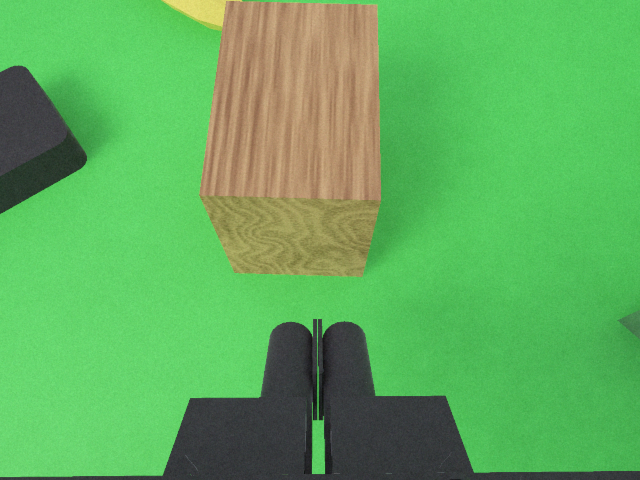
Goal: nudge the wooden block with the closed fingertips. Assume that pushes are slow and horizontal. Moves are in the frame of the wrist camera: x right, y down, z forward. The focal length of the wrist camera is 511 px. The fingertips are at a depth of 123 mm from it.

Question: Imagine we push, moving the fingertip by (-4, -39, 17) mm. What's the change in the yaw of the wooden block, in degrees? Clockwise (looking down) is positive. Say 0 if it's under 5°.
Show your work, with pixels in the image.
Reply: The push goes from (317, 340) to (304, 184).
In the image, it goes mostly up.
The center of mass is at (299, 150). Projected to the push's height, it's at (298, 123).
The push's line passes through the center of mass.
Pushing up, through the center of mass, slides it with almost no turn.
Answer: 0

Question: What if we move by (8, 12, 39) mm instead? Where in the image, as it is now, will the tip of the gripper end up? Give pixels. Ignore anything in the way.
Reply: (343, 355)

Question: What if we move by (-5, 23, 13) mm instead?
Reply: (300, 416)
